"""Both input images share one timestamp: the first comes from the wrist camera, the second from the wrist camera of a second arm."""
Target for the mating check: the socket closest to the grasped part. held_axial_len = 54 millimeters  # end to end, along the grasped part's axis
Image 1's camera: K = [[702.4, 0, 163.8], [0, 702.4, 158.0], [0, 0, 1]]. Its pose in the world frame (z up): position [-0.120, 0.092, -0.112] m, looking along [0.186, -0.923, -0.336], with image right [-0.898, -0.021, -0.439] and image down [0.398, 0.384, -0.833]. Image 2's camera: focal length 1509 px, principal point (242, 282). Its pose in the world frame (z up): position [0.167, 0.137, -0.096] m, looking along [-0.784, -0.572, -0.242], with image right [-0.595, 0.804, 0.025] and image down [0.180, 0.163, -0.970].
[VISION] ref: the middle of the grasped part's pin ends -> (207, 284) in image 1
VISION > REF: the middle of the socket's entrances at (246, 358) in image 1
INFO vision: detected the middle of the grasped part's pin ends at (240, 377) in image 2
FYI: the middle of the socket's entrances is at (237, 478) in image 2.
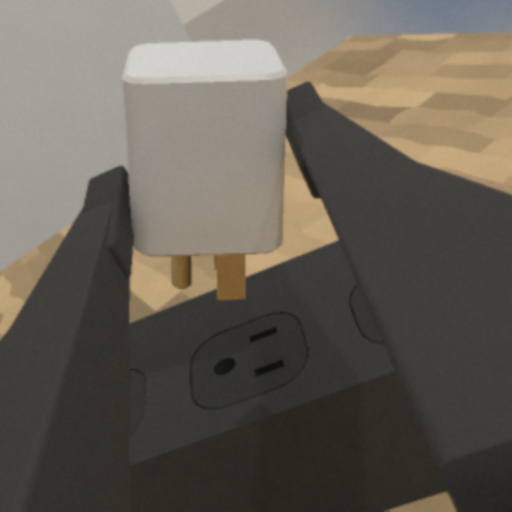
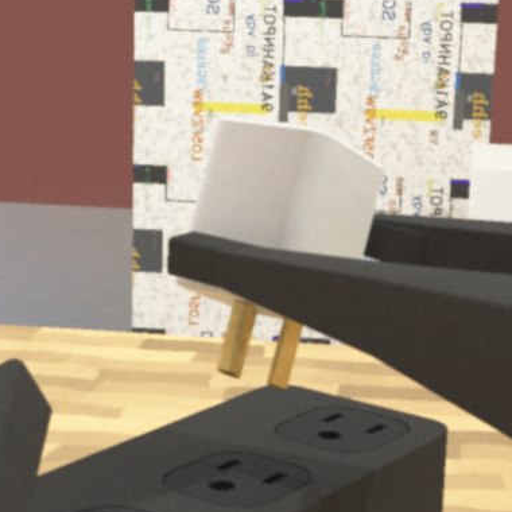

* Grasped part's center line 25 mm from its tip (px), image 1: (205, 186)
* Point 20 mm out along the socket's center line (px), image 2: (240, 392)
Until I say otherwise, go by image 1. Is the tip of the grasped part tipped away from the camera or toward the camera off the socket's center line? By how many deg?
Away, 5.4°
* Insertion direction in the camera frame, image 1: [0.44, 0.83, 0.34]
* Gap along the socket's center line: 23.2 mm
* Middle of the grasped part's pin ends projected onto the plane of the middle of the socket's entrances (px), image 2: (237, 477)
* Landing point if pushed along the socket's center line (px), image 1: (247, 357)
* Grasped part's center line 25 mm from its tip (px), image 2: (269, 268)
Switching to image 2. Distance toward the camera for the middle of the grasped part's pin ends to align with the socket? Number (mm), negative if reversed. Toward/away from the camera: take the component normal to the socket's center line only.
0.2
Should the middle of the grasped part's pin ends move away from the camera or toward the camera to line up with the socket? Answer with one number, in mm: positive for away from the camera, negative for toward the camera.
-0.2
